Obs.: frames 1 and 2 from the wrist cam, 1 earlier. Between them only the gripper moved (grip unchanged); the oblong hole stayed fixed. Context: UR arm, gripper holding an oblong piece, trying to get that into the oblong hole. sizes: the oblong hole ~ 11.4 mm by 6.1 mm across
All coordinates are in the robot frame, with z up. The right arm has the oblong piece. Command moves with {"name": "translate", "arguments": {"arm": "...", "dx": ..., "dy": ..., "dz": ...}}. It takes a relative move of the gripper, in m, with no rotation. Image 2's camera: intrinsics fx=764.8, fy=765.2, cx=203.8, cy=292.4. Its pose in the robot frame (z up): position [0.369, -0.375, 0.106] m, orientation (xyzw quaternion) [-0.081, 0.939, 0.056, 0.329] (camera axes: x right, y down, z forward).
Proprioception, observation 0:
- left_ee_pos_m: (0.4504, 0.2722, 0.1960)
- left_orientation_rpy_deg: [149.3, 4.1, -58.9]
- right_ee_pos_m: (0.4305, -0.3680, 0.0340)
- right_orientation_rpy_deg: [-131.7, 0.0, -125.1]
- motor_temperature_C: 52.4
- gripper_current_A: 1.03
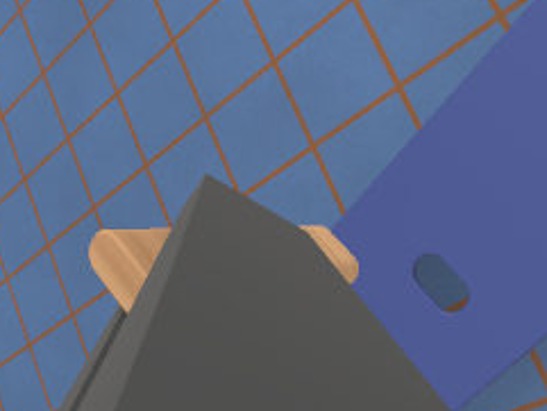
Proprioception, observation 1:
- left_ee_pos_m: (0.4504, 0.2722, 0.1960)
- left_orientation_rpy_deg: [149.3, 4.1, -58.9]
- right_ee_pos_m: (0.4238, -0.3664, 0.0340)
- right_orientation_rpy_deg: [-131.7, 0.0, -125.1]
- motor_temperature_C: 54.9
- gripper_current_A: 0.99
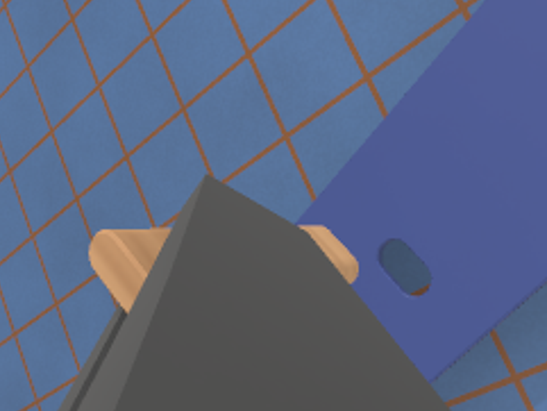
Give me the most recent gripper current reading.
0.99 A

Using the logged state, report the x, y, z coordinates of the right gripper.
(0.4238, -0.3664, 0.0340)

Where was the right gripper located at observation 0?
(0.4305, -0.3680, 0.0340)

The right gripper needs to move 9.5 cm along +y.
{"name": "translate", "arguments": {"arm": "right", "dx": 0.0000, "dy": 0.0950, "dz": 0.0000}}
